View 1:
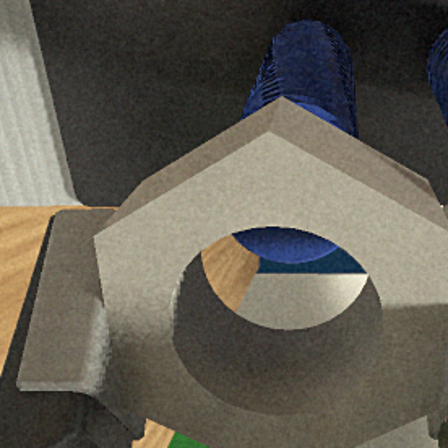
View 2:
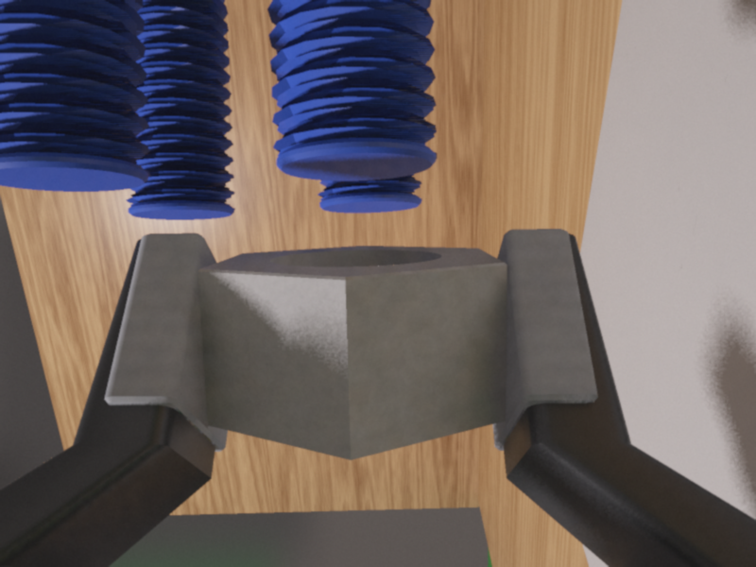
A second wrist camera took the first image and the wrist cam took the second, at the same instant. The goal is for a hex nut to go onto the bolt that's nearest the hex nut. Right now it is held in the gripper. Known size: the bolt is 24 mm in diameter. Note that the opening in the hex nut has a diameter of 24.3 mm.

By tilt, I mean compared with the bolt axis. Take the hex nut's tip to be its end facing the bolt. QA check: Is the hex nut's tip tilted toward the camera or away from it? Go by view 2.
The tip is tilted 7° toward the camera.

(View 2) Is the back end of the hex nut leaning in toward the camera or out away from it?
away

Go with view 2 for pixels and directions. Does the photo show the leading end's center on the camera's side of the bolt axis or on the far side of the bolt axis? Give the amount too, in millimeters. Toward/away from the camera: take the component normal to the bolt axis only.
Camera's side, 1.8 mm

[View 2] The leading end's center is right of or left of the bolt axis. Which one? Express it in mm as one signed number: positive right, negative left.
-0.6

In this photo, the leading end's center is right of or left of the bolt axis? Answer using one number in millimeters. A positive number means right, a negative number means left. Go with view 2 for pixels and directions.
-0.6
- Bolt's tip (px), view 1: [288, 203]
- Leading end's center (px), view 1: [286, 255]
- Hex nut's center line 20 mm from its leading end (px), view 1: [276, 325]
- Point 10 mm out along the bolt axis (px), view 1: [284, 233]
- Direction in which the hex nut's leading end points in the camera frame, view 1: [0.03, -0.41, 0.91]
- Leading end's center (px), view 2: [356, 257]
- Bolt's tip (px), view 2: [356, 168]
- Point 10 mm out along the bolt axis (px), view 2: [359, 237]
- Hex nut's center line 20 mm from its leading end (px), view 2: [360, 392]
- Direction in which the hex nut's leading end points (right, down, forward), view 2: [-0.02, -0.99, -0.14]
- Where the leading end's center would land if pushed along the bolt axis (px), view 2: [352, 166]
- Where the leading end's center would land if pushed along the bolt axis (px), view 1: [291, 213]
